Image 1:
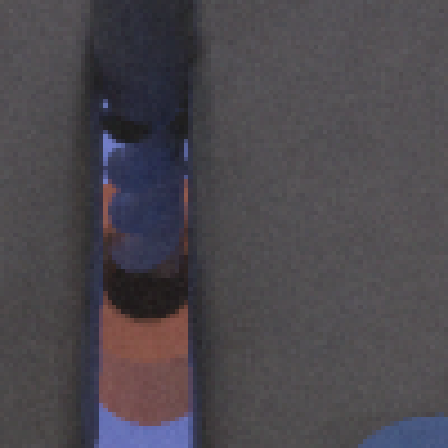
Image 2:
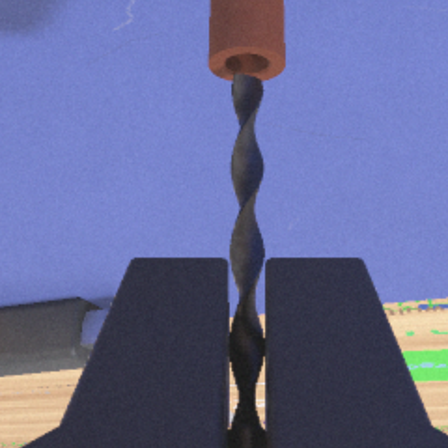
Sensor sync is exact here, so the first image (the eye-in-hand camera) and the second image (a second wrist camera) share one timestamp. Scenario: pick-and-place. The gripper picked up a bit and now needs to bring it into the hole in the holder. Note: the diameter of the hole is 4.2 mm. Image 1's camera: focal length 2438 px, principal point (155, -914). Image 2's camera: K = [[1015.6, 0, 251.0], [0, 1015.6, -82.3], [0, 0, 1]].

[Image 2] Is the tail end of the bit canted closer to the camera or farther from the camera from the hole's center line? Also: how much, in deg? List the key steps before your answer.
If it were straight, the bit would be seen about 63° from end-on
It's seen about 63° from end-on
Its tail end leans 63 - 63 = 0°
So: 0 degrees
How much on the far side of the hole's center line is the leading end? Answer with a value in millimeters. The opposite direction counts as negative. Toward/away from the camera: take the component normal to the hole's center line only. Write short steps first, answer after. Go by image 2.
Leading end at (247, 78), hole at (246, 65)
Gap along the axis ≈ 1.3 mm
Pushed straight in, it lands at (247, 66)
Its miss has a component of 1.1 px farther from the camera
Scale that way ≈ 4.96 px/mm
Offset = 1.1 / 4.96 = 0.2 mm
So: 0.2
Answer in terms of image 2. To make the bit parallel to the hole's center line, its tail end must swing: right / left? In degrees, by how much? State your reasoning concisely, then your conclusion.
Leading end at (247, 78)
20 mm back along its center line: (247, 297)
If it were straight, that would be at (247, 297)
The difference has a component of 0.5 px left
At about 12.12 px/mm, that's 0.5 / 12.12 = 0.0 mm
Its tail end leans asin(0.0 / 20) = 0° that way
So: 0 degrees
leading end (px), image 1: (146, 252)
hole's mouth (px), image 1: (148, 264)
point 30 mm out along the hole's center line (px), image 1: (144, 90)
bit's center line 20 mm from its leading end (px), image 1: (145, 144)
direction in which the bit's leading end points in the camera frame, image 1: [0.00, 0.58, 0.82]
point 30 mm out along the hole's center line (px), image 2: (246, 412)
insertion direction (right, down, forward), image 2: [0.00, -0.81, 0.59]
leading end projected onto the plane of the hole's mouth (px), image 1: (147, 258)
